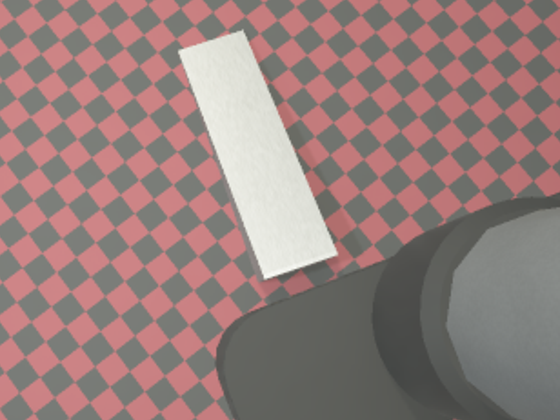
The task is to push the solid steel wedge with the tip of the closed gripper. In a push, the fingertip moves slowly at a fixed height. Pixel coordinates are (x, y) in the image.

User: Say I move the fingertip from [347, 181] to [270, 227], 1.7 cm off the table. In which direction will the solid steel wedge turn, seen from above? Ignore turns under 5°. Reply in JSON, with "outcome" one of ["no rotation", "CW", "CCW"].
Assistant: {"outcome": "CW"}
